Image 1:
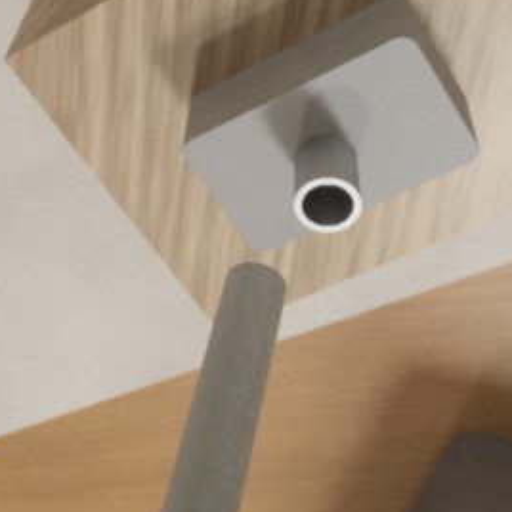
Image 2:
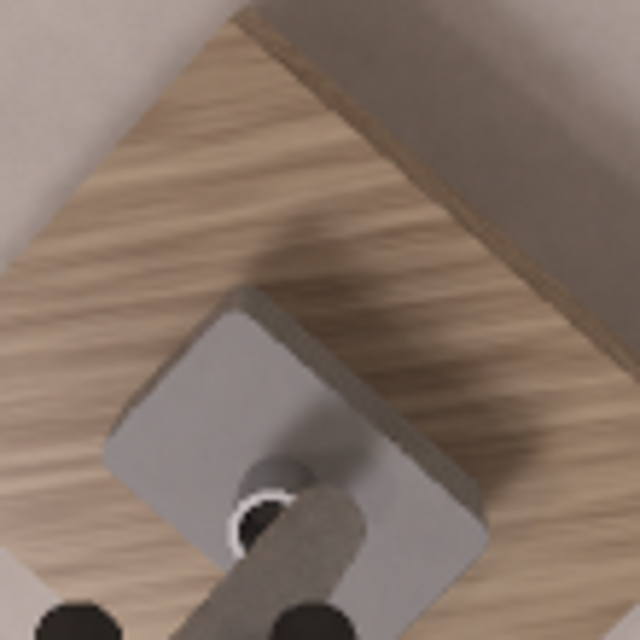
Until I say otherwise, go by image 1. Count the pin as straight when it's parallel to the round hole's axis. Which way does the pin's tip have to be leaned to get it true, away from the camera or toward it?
Away
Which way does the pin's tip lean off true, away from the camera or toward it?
Toward
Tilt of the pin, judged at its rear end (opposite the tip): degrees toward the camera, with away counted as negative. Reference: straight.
-6°
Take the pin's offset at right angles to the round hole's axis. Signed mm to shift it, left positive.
-12.1 mm
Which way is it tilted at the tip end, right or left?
right
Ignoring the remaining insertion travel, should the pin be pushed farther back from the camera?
Yes.
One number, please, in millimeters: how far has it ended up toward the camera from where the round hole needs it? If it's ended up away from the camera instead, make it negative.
+12.9 mm
